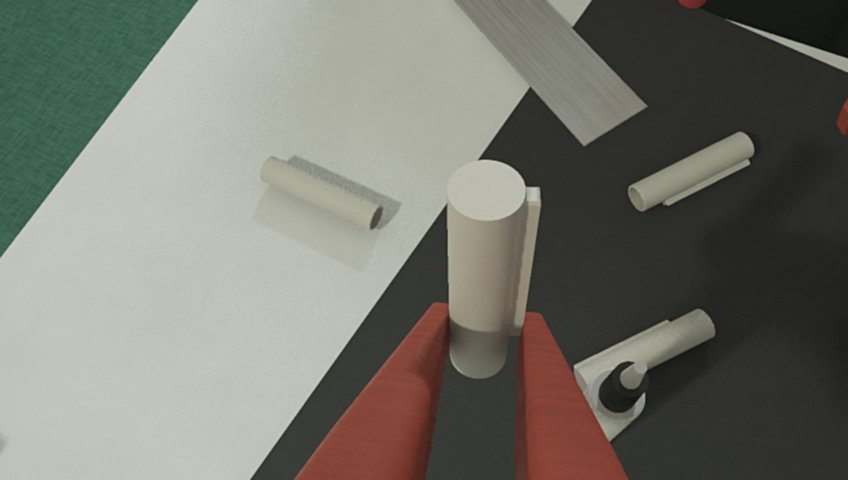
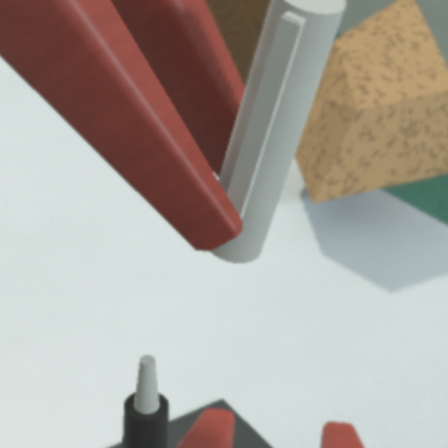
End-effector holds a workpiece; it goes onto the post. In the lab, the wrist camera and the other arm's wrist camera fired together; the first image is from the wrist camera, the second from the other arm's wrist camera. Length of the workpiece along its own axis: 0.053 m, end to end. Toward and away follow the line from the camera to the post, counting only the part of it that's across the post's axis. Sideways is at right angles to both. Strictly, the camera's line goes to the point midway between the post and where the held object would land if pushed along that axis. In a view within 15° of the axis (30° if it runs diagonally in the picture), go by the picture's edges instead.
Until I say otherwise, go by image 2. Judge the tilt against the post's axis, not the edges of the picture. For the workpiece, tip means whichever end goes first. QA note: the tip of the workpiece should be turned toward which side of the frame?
Right
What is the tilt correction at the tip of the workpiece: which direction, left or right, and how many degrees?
Right, 11°
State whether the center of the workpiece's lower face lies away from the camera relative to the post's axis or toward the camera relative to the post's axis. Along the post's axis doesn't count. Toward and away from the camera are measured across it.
away
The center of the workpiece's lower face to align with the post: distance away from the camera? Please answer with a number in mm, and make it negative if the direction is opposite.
-30.6
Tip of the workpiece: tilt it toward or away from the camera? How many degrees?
Toward, 5°
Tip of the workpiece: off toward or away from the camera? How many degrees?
Away, 5°
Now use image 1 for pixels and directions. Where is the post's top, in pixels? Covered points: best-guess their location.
(640, 367)
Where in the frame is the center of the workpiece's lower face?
(478, 353)
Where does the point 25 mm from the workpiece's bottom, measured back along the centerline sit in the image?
(481, 288)
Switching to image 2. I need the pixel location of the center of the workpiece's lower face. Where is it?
(231, 244)
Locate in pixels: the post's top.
(147, 359)
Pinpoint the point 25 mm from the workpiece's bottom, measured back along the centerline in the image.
(265, 135)
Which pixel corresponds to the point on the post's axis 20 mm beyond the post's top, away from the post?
(149, 263)
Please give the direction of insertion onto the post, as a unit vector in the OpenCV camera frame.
[-0.03, 0.80, 0.60]
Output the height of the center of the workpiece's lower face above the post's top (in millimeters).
3.8
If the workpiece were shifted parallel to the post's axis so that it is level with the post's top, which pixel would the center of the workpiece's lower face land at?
(230, 260)
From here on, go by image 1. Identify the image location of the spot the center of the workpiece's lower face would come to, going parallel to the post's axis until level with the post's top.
(477, 358)
